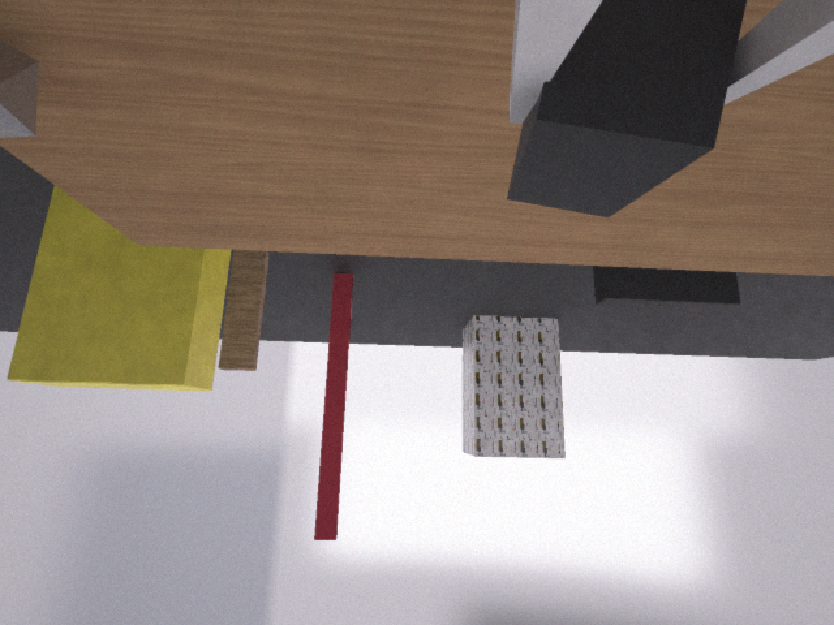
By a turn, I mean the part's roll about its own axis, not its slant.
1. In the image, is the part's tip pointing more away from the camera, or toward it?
away
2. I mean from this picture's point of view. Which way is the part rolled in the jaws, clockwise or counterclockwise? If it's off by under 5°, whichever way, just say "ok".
clockwise
